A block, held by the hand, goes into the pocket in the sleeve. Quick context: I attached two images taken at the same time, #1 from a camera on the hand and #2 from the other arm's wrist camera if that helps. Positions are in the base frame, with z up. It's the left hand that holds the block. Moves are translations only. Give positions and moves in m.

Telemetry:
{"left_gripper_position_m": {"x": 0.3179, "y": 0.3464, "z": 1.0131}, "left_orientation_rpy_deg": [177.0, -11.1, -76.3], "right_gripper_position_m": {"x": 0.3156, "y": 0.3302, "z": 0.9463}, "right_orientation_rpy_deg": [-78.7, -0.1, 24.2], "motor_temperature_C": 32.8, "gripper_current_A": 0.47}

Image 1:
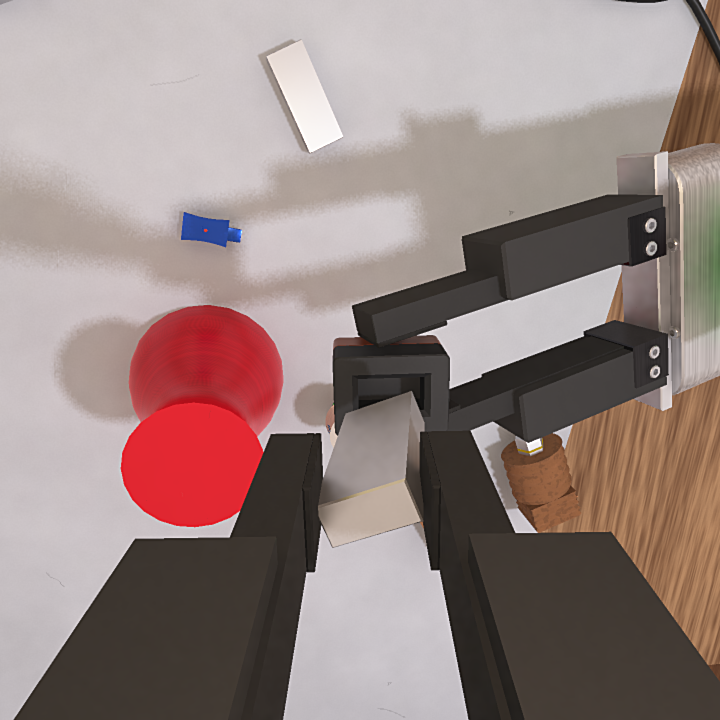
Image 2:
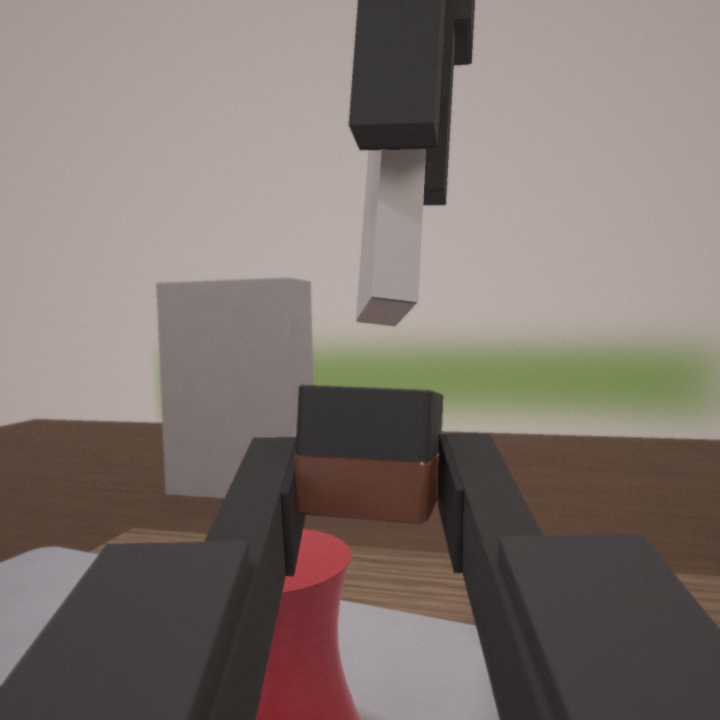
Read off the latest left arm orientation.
[177.0, -11.1, -76.3]

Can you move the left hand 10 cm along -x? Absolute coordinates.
{"x": 0.2179, "y": 0.3464, "z": 1.0131}
